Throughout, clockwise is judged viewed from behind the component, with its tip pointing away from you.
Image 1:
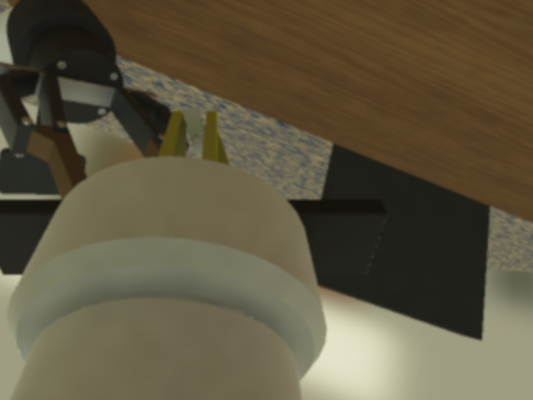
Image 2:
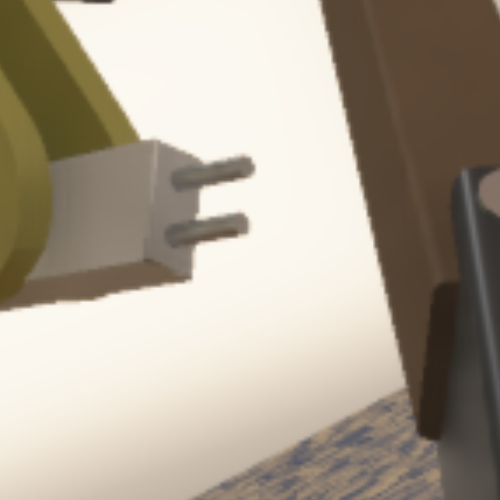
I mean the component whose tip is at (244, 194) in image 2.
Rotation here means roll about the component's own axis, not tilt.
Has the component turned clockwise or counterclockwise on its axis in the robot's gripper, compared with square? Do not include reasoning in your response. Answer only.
counterclockwise
